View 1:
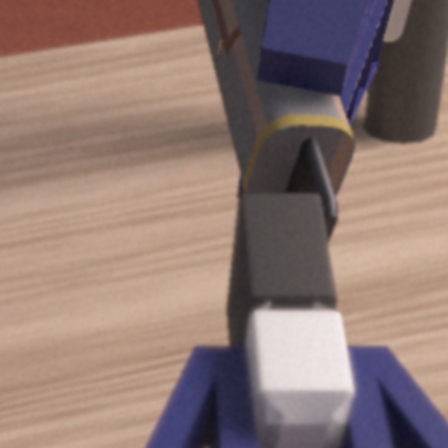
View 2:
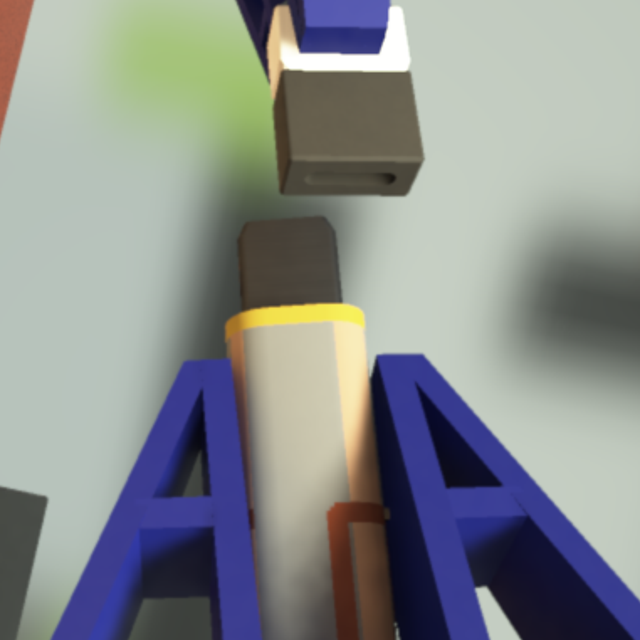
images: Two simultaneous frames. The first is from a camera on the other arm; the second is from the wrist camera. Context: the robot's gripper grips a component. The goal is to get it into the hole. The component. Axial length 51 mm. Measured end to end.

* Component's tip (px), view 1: x=321, y=244
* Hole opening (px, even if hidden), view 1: x=269, y=253
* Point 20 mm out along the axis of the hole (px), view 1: x=253, y=118
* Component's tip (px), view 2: x=285, y=222
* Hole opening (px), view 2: x=350, y=179
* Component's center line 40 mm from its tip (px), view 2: x=317, y=626
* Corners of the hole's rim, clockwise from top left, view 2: x=307, y=172, x=397, y=173, x=392, y=185, x=304, y=184
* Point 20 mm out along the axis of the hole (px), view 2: x=369, y=336
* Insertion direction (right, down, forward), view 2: [-0.02, -0.92, 0.40]
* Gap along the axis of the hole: 10.9 mm
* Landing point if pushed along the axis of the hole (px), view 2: x=277, y=135
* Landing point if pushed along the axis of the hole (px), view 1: x=334, y=321
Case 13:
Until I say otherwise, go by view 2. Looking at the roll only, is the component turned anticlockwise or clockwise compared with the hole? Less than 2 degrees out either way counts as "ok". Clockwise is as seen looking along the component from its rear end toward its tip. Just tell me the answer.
Anticlockwise
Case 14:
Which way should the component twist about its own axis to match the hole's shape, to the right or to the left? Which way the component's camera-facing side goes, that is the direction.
Right
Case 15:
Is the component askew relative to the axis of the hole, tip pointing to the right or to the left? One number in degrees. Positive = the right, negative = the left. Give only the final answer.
0
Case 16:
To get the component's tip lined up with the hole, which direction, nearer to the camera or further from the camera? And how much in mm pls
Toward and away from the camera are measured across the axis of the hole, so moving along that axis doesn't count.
Further, 9.5 mm
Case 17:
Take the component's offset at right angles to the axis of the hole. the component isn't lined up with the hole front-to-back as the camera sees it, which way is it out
forward, toward the camera
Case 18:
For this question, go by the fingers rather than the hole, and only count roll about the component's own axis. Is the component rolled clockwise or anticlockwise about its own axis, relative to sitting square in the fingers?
Anticlockwise
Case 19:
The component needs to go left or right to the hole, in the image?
Right
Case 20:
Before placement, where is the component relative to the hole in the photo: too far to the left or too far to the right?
It's too far to the left.
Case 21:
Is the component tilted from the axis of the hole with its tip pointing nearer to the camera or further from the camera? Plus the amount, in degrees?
Nearer, 6 degrees
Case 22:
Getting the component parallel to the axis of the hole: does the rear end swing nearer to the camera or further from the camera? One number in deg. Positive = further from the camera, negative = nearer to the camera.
-6
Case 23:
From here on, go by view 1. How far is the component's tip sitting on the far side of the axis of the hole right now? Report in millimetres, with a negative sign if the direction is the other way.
10.9
